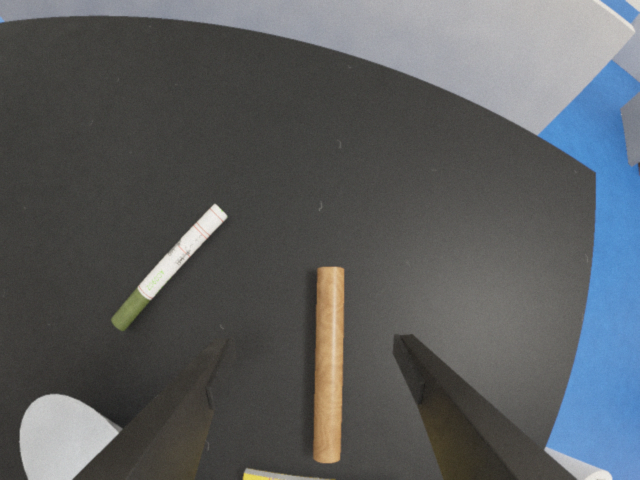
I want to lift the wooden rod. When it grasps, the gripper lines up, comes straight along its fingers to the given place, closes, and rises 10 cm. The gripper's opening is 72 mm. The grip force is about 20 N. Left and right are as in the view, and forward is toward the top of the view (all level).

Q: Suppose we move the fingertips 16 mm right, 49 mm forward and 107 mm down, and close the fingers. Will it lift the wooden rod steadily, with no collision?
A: Yes

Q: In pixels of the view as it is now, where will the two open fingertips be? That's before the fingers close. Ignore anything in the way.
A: (289, 277) and (379, 275)
